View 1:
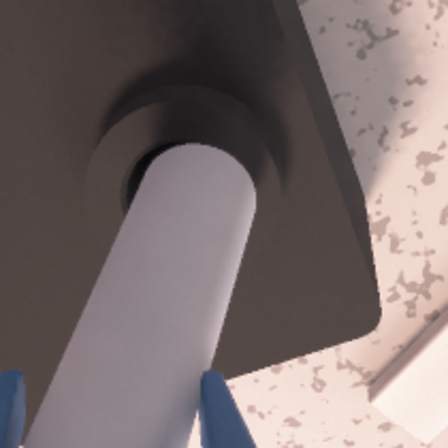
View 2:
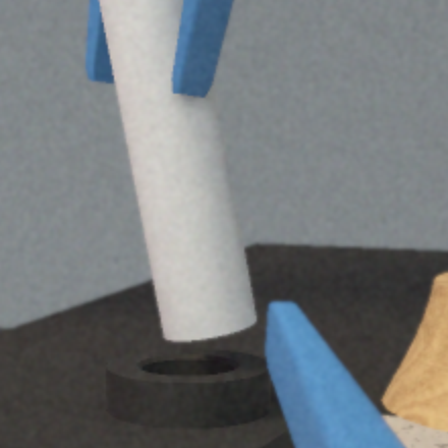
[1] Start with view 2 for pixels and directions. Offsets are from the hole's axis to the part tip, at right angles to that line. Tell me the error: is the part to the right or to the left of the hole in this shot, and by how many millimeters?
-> To the right, 3.4 millimeters
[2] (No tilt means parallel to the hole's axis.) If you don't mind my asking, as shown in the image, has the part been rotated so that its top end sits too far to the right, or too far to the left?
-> Its top end sits 10° too far to the left.
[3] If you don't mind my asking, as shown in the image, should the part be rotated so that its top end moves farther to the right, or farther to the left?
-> Its top end should move 10° farther to the right.
